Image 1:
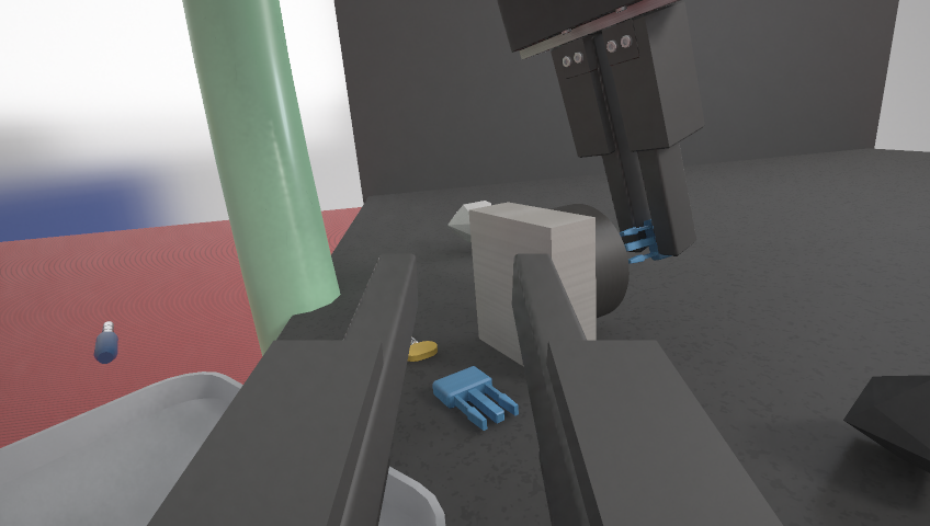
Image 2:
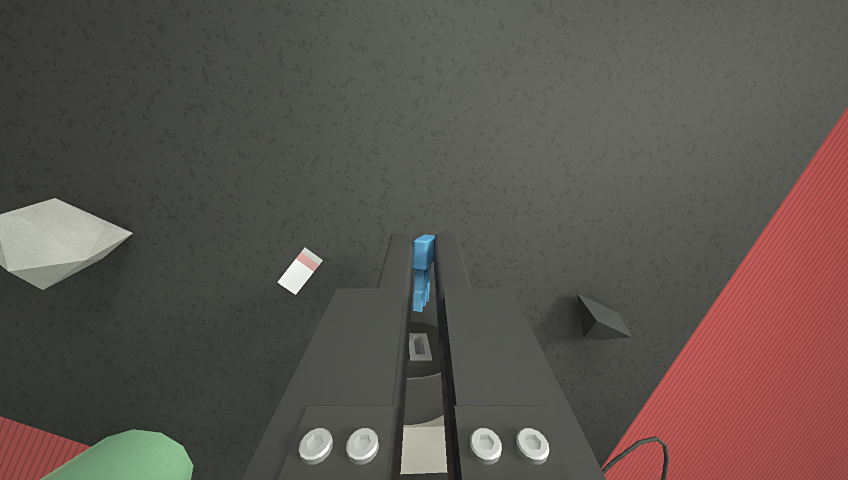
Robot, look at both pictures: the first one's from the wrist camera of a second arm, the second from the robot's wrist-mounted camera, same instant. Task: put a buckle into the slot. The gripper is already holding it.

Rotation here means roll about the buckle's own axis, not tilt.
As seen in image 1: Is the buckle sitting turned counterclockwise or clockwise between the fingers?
Counterclockwise
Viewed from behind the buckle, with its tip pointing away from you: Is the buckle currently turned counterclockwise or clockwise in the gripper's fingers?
Clockwise
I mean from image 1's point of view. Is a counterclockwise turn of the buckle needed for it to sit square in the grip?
No
